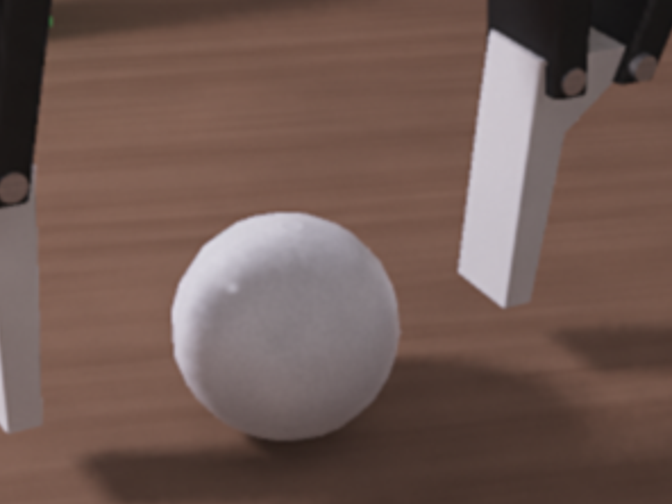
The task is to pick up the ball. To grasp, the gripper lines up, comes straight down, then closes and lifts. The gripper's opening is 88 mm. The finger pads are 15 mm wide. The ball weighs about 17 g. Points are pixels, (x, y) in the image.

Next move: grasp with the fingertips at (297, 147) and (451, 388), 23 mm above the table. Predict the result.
A finger catches its edge, and pushes it aside.
